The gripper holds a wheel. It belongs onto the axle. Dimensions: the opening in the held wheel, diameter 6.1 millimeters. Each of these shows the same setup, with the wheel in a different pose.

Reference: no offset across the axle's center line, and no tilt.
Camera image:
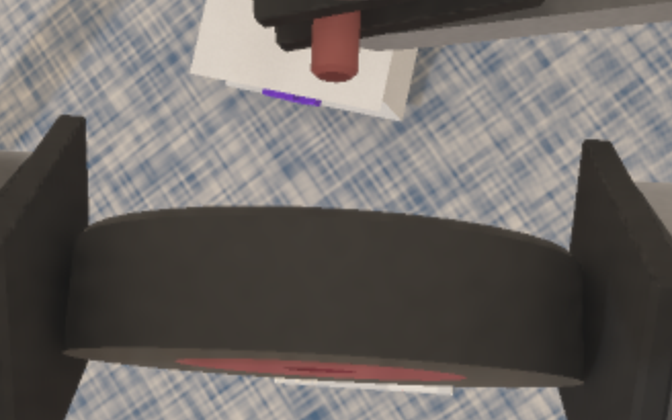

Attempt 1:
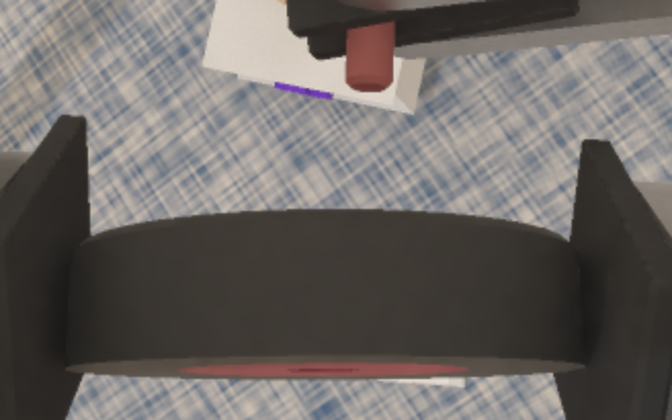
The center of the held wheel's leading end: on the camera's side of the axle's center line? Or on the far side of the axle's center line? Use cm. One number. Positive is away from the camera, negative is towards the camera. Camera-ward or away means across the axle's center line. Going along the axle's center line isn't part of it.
0.0

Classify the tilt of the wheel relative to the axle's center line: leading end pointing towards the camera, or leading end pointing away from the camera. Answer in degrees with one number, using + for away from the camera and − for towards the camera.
+1
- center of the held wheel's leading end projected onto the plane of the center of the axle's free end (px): (330, 84)

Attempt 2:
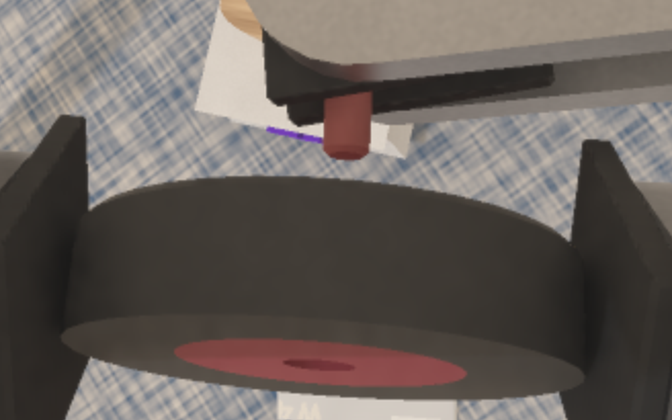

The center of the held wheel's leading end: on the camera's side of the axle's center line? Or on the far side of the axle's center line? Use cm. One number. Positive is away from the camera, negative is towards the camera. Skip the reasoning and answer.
-0.3

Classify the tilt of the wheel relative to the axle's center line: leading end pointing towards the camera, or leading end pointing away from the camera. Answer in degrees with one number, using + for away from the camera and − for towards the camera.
+4
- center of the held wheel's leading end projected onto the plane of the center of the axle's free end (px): (332, 147)

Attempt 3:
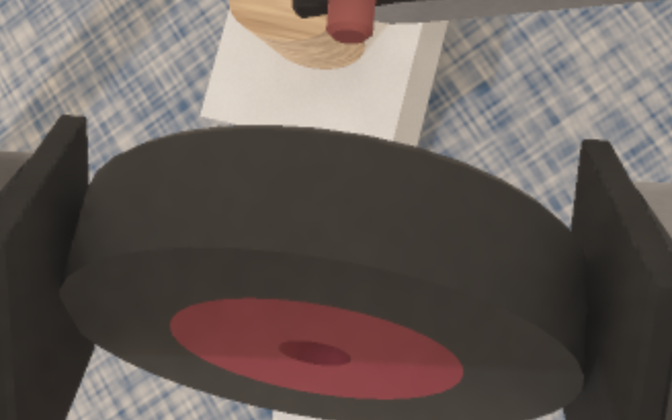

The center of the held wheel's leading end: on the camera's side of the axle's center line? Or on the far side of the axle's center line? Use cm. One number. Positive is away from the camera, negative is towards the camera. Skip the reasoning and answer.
+0.2

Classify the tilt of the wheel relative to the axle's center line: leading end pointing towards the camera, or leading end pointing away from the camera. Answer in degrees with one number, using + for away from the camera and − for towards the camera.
+9
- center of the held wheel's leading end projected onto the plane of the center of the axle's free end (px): (349, 44)

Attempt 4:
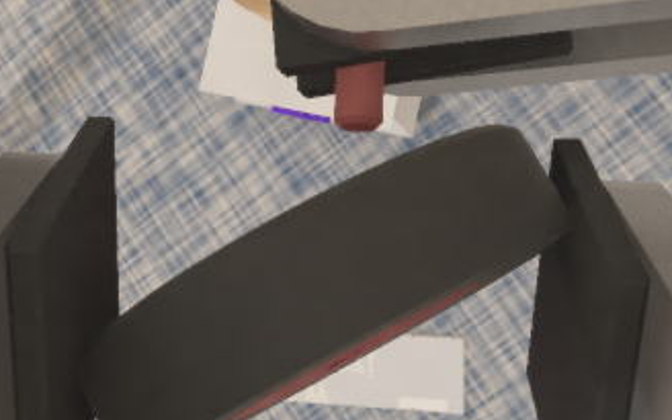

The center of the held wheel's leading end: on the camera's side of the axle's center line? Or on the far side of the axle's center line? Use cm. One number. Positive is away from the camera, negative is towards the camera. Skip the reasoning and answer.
+0.1
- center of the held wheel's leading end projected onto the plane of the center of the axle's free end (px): (305, 128)

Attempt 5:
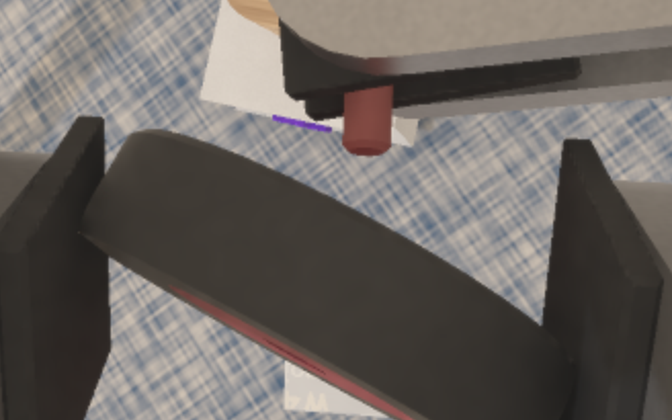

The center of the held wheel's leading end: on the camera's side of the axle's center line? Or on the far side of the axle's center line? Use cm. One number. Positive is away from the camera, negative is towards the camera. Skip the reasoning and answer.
0.0
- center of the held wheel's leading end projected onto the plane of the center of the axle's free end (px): (352, 152)
